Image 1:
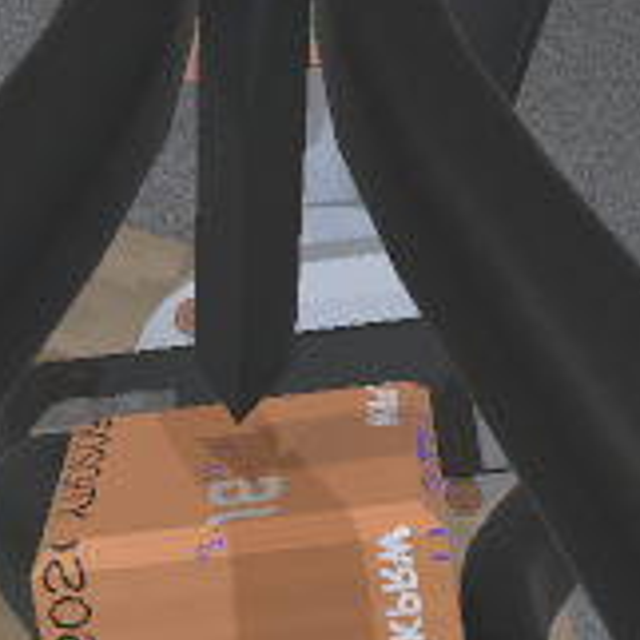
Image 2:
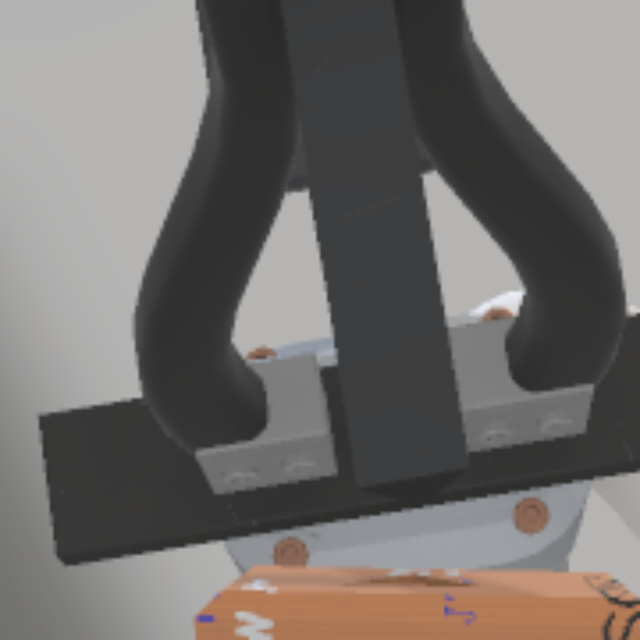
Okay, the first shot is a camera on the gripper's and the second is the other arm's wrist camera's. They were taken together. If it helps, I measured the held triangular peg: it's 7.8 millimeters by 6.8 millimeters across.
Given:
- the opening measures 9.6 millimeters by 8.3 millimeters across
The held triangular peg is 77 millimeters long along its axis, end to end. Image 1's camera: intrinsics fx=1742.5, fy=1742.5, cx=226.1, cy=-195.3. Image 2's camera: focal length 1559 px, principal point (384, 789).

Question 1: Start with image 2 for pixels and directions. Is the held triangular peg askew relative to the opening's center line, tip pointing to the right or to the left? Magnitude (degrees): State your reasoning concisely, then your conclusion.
Tip at (416, 487)
30 mm back along its center line: (351, 86)
If it were straight, that would be at (426, 16)
The difference has a component of 76.7 px to the left
At about 14.68 px/mm, that's 76.7 / 14.68 = 5.2 mm
Its rear end leans asin(5.2 / 30) = 10° that way, so its tip points to the right
Answer: right, 10°
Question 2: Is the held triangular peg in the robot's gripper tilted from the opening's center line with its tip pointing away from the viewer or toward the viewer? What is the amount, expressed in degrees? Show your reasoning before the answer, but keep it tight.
If it were straight, the held triangular peg would be seen about 88° from end-on
It's seen about 108° from end-on
Its rear end leans 108 - 88 = 20° away from the viewer, so its tip points toward the viewer
Answer: toward, 20°
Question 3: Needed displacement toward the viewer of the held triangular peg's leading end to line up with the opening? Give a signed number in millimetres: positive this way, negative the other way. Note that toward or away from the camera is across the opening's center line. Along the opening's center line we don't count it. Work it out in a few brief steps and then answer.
Image 2: tip at (416, 487), opening at (414, 581)
Image 1: tip at (242, 381), opening at (255, 449)
Let g be the gap along the axis, d the offset away from image 2's camera, and s the offset to the right in image 2
s ≈ 0.0 mm
In image 2 it looks 6.4 mm out along the axis: 1.0 g + 0.09 d = 6.4
In image 1 it looks 5.0 mm out along the axis: 0.89 g - 0.45 d + 0.05 s = 5.0
Solving: g = 6.3 mm, d = 1.3 mm
Answer: 1.3
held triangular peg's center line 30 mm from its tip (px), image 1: (251, 53)
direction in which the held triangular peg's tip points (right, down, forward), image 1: [-0.02, 0.89, 0.45]
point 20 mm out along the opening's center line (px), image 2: (420, 277)
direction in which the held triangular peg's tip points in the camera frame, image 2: [0.15, 0.98, -0.13]
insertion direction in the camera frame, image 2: [-0.02, 0.97, 0.22]
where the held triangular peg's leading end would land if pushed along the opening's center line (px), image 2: (414, 579)
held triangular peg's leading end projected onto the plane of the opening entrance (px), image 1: (254, 459)
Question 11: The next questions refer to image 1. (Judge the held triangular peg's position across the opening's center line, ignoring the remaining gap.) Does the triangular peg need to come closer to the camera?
No.
